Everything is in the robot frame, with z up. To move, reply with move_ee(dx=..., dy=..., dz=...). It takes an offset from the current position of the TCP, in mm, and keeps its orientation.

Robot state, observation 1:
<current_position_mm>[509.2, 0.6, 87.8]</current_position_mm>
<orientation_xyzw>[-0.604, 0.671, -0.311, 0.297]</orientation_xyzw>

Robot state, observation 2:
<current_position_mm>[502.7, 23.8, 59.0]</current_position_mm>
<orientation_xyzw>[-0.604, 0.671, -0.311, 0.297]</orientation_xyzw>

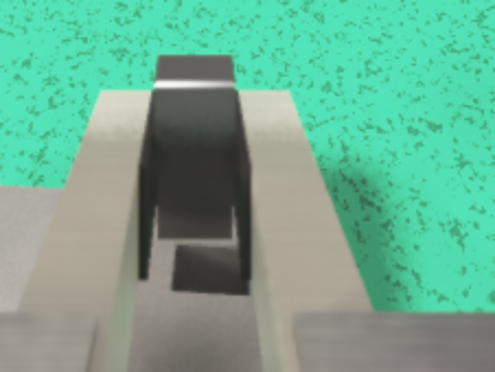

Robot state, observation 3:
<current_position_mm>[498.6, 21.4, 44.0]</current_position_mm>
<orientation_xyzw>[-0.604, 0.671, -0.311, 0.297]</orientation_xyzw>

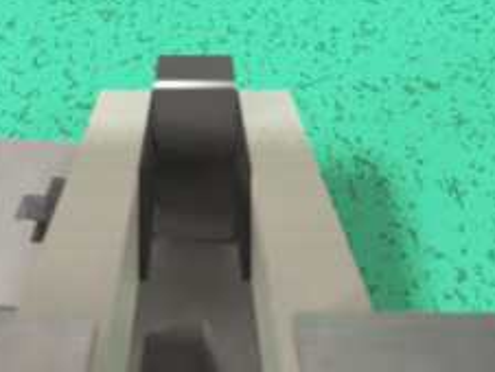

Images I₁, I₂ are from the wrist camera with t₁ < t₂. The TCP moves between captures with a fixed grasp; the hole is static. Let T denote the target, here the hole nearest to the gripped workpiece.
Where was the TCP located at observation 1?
[509.2, 0.6, 87.8]
